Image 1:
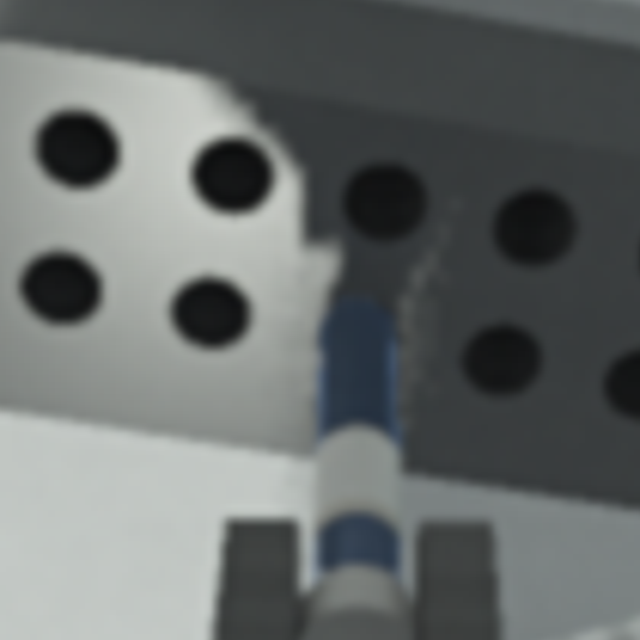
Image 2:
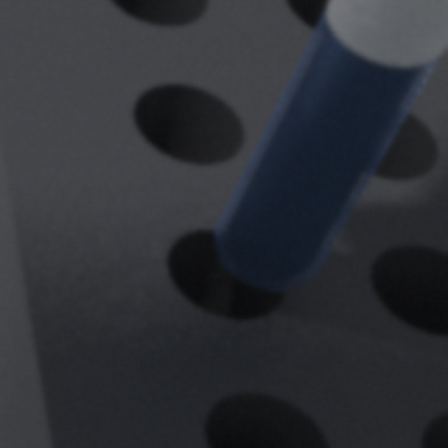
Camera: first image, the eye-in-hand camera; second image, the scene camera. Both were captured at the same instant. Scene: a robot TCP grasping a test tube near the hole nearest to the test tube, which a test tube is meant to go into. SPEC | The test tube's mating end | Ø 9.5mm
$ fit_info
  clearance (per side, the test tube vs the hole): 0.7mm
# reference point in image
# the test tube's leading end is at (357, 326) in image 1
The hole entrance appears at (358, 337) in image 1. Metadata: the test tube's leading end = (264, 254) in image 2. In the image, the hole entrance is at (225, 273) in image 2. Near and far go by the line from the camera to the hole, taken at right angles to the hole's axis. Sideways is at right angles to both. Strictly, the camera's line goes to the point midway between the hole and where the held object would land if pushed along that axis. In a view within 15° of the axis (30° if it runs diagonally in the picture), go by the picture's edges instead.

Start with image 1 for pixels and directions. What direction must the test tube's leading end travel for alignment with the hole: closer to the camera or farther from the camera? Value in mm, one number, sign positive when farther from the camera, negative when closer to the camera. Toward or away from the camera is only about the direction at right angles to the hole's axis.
2.9

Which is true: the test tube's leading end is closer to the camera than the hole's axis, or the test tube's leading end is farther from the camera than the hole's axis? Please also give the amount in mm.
2.9 mm closer

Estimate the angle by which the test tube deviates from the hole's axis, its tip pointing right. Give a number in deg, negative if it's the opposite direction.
-1

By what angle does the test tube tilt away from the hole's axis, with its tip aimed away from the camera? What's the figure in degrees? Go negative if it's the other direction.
-2

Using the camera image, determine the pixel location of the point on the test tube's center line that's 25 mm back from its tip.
(357, 433)

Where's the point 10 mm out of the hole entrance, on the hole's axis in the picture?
(357, 375)

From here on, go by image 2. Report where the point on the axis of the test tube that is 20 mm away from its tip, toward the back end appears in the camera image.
(338, 114)

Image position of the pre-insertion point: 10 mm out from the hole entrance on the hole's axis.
(263, 206)

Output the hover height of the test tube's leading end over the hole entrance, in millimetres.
2.5

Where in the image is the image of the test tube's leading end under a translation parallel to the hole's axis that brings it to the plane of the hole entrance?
(254, 271)

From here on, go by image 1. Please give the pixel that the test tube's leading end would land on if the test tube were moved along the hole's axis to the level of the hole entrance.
(357, 317)
